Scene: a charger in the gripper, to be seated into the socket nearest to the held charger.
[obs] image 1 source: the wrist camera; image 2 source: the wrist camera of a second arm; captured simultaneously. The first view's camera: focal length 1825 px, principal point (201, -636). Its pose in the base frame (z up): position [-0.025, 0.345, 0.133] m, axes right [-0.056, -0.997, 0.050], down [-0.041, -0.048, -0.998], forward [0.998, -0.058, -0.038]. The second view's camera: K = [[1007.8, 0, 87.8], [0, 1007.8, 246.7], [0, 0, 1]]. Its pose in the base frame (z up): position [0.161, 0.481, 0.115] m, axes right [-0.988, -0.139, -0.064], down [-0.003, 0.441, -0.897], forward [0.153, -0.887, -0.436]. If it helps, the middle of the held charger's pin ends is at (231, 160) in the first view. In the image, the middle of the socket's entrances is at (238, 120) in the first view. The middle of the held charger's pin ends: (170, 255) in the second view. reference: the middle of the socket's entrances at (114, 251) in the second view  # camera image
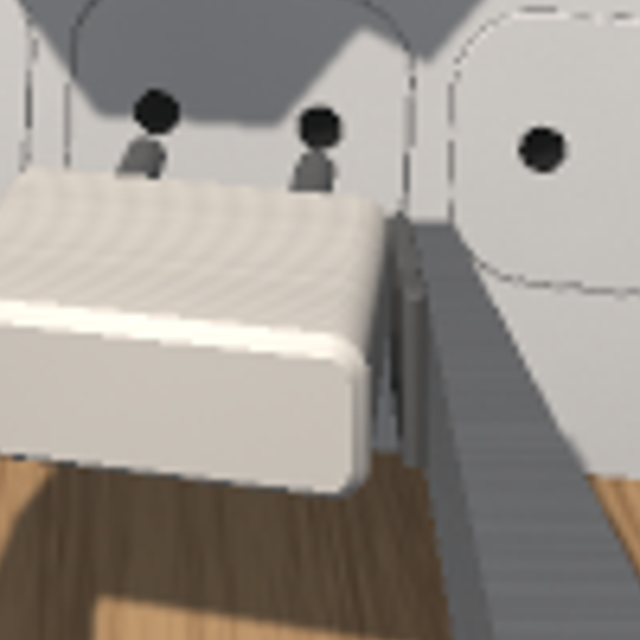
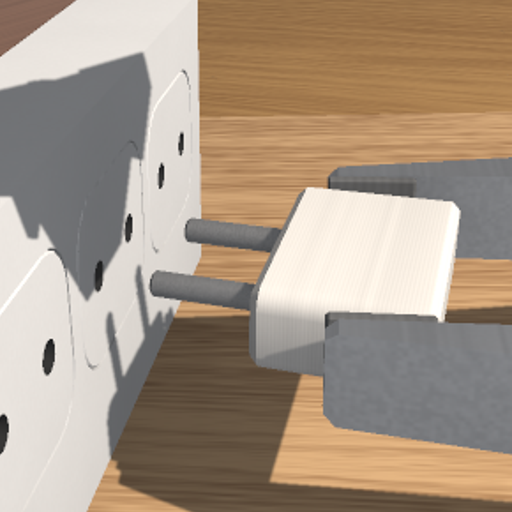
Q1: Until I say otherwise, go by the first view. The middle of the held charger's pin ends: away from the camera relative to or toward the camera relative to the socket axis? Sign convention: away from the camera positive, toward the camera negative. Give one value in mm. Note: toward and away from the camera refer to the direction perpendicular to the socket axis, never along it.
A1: 0

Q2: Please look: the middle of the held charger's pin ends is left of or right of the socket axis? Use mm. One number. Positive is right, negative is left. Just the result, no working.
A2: 0

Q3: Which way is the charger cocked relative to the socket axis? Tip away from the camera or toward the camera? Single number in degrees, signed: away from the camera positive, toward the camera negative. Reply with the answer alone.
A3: -1

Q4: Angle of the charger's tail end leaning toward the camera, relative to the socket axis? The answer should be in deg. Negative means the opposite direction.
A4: -1

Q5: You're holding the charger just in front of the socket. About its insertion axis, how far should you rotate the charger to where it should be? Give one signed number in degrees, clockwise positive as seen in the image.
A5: +3°

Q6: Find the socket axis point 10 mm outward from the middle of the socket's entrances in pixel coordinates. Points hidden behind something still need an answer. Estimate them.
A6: (230, 160)

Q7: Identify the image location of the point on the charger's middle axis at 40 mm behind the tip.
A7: (152, 370)

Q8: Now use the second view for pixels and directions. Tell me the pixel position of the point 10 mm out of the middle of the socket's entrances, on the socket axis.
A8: (170, 255)

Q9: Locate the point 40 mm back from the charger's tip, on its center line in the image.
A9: (413, 287)

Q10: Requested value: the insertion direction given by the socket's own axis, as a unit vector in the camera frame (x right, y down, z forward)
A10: [-0.95, -0.07, 0.29]

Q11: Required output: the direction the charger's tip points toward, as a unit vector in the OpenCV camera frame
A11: [-0.92, -0.12, 0.36]

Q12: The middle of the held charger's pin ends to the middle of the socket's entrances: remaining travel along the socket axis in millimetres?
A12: 10 mm

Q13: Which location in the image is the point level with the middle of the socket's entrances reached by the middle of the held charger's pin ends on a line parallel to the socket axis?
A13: (114, 250)

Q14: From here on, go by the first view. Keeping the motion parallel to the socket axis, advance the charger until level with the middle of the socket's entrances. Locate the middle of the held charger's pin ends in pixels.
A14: (239, 120)
